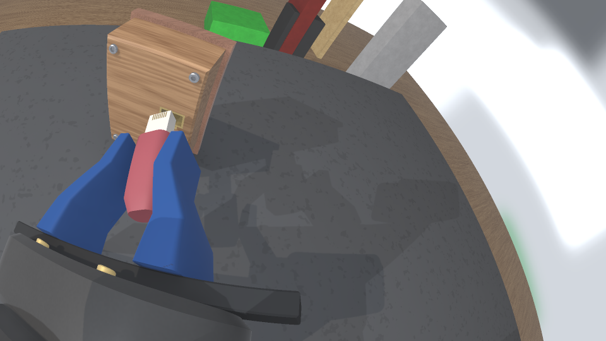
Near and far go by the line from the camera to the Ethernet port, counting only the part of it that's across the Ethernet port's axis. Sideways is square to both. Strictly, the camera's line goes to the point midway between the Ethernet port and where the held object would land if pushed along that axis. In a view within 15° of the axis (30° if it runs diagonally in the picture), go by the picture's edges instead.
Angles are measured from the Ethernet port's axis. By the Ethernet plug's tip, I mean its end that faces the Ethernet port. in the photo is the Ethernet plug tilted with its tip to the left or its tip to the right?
left

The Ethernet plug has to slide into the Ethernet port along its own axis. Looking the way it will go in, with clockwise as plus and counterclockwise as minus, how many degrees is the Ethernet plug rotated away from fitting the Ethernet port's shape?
-29.0°

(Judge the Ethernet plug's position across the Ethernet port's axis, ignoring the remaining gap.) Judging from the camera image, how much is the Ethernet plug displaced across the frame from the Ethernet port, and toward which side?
3.6 mm toward the left

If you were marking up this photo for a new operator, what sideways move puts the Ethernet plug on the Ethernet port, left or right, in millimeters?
Right, 3.6 mm

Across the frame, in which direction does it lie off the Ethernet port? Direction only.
left

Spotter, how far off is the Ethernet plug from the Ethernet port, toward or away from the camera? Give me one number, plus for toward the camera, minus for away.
+4.8 mm

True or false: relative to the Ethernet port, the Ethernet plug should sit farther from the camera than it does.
True
